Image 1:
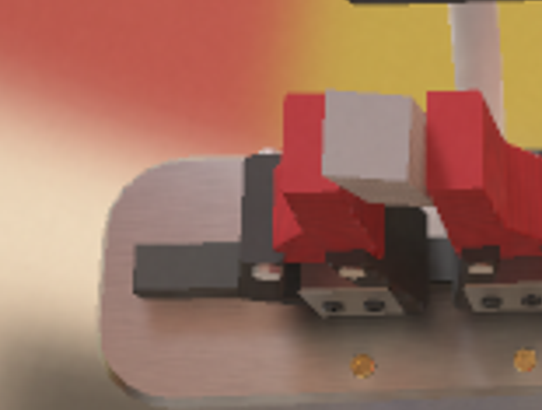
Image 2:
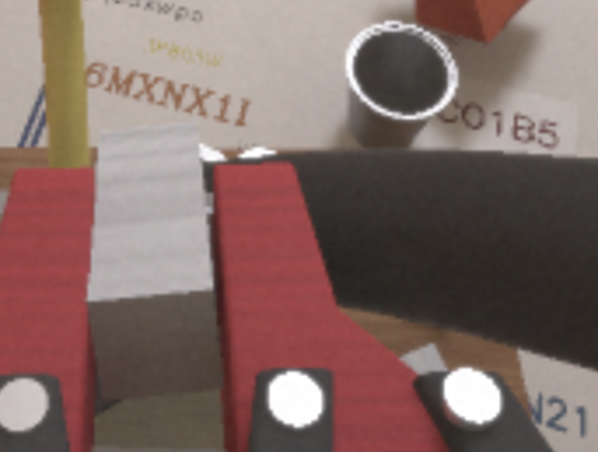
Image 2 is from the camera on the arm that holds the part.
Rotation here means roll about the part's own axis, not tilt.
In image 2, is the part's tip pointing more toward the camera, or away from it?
away

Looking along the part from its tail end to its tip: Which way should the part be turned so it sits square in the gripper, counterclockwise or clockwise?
clockwise
